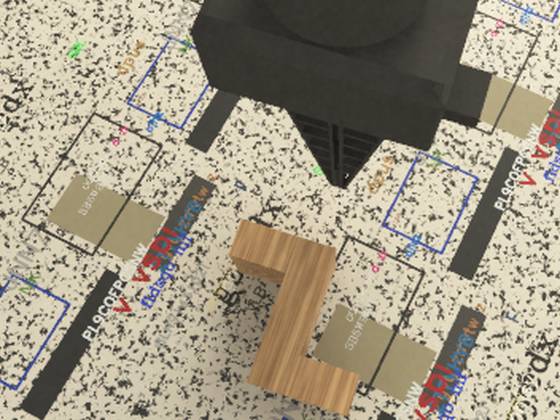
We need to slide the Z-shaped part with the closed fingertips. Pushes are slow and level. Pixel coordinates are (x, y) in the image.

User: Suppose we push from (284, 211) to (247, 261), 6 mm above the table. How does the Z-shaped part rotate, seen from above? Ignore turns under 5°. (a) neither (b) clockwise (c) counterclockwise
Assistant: c

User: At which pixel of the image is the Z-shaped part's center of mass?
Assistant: (294, 319)
